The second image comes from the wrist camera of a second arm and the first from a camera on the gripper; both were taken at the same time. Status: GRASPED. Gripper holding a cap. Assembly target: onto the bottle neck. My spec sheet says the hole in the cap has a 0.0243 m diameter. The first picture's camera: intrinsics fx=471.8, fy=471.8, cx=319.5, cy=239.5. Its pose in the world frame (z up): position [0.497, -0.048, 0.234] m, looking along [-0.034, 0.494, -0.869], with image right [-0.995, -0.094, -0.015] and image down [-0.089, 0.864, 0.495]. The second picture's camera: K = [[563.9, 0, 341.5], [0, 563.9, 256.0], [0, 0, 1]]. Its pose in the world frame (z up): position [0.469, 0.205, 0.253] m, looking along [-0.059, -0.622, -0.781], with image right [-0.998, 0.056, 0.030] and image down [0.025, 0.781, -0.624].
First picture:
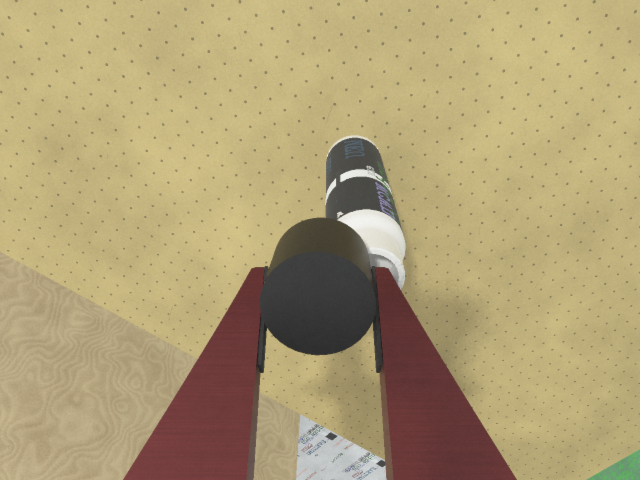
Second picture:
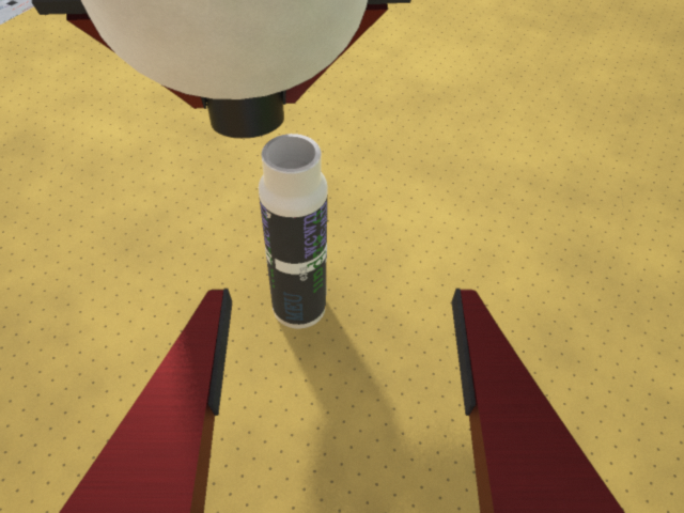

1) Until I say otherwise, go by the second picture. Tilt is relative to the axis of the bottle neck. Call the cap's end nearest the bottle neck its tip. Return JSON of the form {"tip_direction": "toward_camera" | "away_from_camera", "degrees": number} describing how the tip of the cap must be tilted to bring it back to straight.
{"tip_direction": "away_from_camera", "degrees": 9.3}

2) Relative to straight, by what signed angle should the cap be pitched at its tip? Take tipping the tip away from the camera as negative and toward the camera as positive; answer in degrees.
-9.3°

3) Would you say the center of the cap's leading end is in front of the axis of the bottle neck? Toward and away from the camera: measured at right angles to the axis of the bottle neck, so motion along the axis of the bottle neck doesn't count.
no

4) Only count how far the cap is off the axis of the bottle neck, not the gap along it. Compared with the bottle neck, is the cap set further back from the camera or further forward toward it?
Further back
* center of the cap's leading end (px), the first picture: [321, 262]
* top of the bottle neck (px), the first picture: [369, 278]
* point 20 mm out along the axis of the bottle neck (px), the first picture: [374, 318]
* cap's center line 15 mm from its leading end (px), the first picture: [319, 284]
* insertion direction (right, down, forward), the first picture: [0.01, -0.49, 0.87]
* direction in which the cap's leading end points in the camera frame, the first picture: [0.04, -0.35, 0.94]
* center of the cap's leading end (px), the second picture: [247, 120]
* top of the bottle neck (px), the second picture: [291, 152]
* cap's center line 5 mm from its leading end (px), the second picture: [246, 108]
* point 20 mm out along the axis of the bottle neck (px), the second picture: [289, 109]
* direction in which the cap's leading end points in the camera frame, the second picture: [0.02, 0.74, 0.67]
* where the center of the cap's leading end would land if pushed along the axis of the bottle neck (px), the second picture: [249, 136]
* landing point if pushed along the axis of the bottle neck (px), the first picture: [321, 248]
